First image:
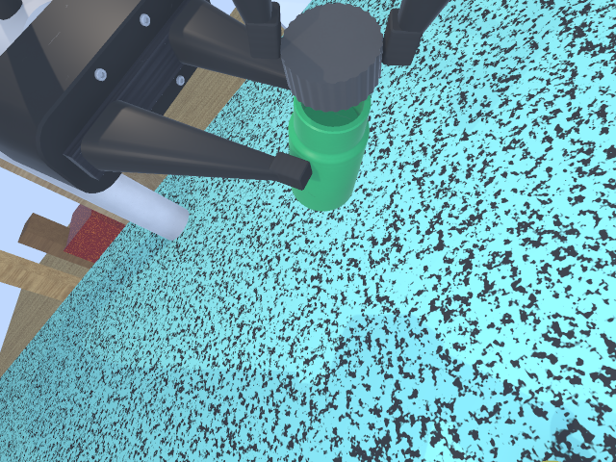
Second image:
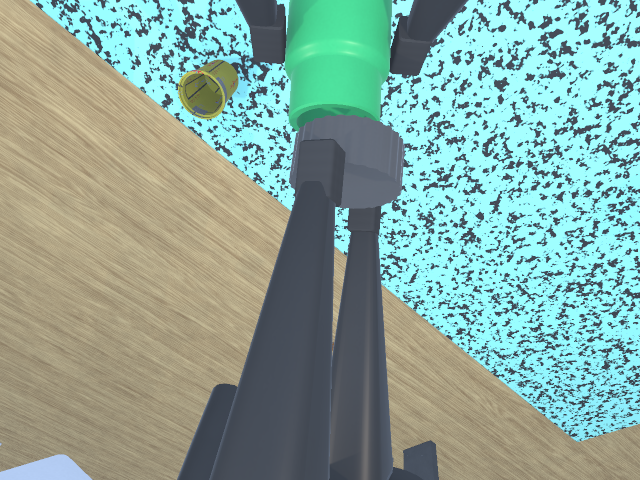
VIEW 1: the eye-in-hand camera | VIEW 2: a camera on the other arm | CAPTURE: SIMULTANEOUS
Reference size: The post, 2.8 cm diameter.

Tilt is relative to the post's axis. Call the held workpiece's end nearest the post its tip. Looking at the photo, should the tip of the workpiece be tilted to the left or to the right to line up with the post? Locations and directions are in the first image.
To the left.
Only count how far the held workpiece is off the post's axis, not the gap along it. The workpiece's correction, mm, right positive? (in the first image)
1 mm
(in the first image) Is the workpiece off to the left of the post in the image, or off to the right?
It's off to the left.
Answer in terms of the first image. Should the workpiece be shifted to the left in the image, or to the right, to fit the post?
It should be shifted to the right.
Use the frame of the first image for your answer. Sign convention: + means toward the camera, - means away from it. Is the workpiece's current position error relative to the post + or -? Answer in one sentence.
The error is -.
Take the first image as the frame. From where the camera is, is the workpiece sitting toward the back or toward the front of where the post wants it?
back
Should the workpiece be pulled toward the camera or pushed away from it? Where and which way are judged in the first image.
pulled
